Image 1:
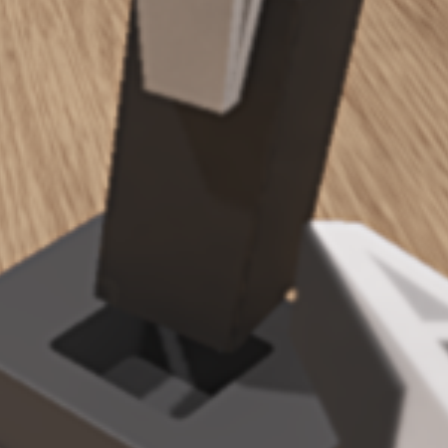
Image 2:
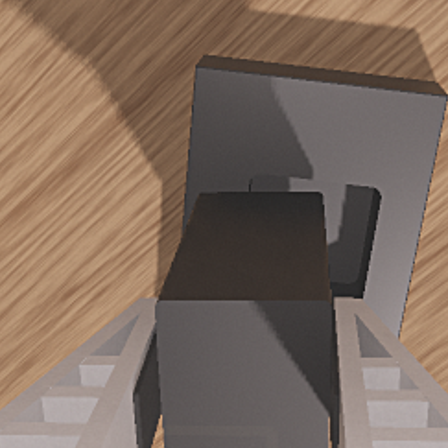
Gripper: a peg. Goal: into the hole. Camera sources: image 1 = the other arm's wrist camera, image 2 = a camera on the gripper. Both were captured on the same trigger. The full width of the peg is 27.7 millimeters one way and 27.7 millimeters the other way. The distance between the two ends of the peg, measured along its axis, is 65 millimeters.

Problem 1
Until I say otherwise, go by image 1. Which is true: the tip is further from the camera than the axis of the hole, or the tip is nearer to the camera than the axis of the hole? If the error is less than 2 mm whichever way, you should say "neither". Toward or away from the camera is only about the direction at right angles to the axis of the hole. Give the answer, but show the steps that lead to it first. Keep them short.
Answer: Image 1: tip at (196, 288), hole at (161, 346)
Image 2: tip at (260, 252), hole at (307, 244)
Let g be the gap along the axis, d the offset away from image 1's camera, and s the offset to the right in image 1
s ≈ 4.4 mm
In image 1 it looks 11.4 mm out along the axis: 0.8 g + 0.6 d - 0.01 s = 11.4
In image 2 it looks -10.5 mm across the axis (right is positive): -0.93 d - 0.37 s = -10.5
Solving: g = 7.2 mm, d = 9.5 mm
Answer: further
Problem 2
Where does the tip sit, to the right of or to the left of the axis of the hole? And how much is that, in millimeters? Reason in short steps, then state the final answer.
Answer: Tip at (196, 288), hole at (161, 346)
Gap along the axis ≈ 7.1 mm
Pushed straight in, it lands at (190, 319)
Its miss has a component of 24.8 px to the right
Scale that way ≈ 5.64 px/mm
Offset = 24.8 / 5.64 = 4.4 mm
Answer: 4.4 mm right
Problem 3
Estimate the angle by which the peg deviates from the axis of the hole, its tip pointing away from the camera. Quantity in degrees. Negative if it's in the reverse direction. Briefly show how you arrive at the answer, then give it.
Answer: Tip at (196, 288)
30 mm back along its center line: (222, 144)
If it were straight, that would be at (222, 144)
The difference has a component of 0.2 px nearer to the camera
At about 2.94 px/mm, that's 0.2 / 2.94 = 0.1 mm
Its back end leans asin(0.1 / 30) = 0° that way
Answer: 0
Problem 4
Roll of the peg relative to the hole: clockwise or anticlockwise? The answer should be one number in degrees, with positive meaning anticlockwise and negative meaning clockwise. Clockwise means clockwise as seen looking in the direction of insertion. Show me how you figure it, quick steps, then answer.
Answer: Across its tip, its midline runs from (129, 261) to (267, 317)
Matched to the hole, that would run from (134, 257) to (262, 321)
So it's rolled about 7° anticlockwise
Answer: 7
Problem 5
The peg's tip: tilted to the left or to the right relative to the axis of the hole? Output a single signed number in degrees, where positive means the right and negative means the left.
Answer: 0
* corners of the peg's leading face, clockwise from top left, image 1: (90, 296), (165, 229), (302, 281), (230, 355)
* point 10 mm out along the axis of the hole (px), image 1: (168, 301)
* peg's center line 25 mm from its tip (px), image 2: (255, 291)
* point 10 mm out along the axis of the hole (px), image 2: (307, 257)
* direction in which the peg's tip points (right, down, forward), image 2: [0.07, -0.44, 0.89]
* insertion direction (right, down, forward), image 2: [0.08, -0.44, 0.89]
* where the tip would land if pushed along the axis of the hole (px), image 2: (261, 242)
